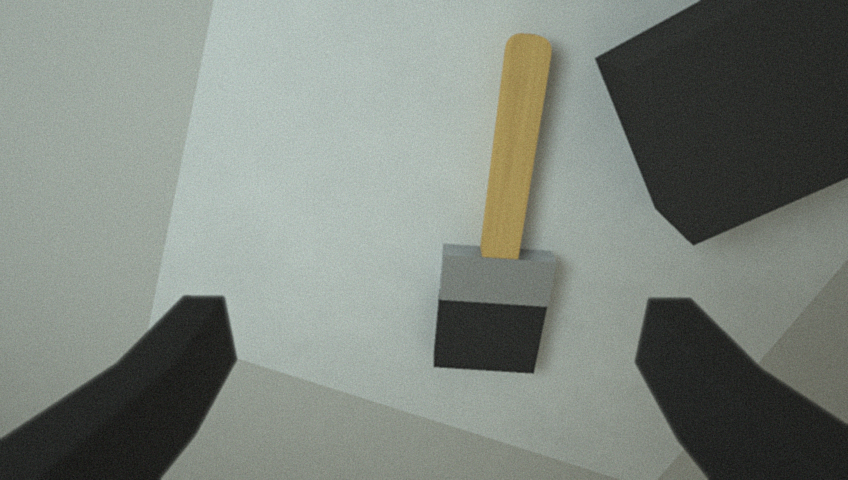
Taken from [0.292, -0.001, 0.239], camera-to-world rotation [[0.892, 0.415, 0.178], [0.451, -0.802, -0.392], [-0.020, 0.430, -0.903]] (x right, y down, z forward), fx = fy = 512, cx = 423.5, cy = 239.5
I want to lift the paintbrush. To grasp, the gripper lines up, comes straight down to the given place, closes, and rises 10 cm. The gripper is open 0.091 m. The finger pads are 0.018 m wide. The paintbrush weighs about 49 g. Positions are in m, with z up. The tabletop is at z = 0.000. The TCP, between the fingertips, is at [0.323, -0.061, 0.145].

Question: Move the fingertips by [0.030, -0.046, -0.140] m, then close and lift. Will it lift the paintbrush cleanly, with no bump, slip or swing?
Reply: No.
